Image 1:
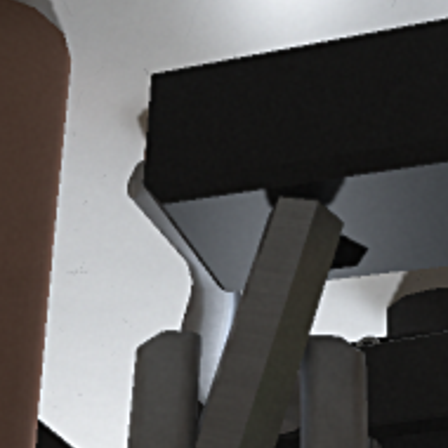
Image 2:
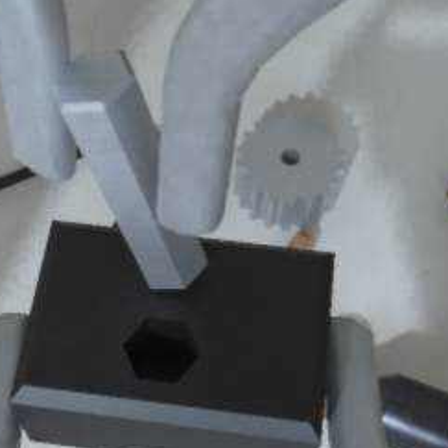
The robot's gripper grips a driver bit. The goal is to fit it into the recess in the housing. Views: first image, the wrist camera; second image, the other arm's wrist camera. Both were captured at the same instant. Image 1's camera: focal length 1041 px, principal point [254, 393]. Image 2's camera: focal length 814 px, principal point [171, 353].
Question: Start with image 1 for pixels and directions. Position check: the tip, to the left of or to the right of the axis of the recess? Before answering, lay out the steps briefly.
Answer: Tip at [307, 214], recess at [330, 253]
Gap along the axis ≈ 1.1 mm
Pushed straight in, it lands at [307, 206]
Its miss has a component of 23.3 px to the left
Scale that way ≈ 8.68 px/mm
Offset = 23.3 / 8.68 = 2.7 mm
Answer: left
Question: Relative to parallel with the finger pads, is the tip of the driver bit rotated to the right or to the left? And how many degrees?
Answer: right, 15°
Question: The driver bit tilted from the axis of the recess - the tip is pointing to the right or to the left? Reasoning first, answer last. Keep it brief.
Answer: Tip at [307, 214]
20 mm back along its center line: [254, 376]
If it were straight, that would be at [305, 383]
The difference has a component of 51.0 px to the left
At about 9.65 px/mm, that's 51.0 / 9.65 = 5.3 mm
Its tail end leans asin(5.3 / 20) = 15° that way, so its tip points to the right
Answer: right
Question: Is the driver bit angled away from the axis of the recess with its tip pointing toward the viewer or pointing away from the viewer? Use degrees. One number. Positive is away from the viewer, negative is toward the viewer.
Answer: 0
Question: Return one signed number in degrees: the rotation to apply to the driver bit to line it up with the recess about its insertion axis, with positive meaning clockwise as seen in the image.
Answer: -2
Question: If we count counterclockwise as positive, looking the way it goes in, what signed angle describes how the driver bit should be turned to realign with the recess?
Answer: 2°
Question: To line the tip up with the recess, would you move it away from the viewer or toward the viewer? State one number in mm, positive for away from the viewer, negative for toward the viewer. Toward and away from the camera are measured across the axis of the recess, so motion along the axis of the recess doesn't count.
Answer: 10.7
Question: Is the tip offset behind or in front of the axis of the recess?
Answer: in front
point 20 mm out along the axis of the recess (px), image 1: [330, 409]
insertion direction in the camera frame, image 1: [0.03, -0.93, 0.36]
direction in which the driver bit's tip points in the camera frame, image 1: [0.29, -0.90, 0.33]
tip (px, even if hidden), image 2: [174, 265]
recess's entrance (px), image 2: [161, 349]
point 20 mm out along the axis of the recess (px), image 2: [156, 265]
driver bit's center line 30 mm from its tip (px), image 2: [92, 79]
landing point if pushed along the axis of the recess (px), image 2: [174, 269]
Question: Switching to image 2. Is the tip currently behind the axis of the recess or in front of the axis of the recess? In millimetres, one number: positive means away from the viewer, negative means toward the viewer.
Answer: 10.8
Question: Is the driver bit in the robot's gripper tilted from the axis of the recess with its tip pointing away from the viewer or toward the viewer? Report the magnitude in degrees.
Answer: toward, 6°
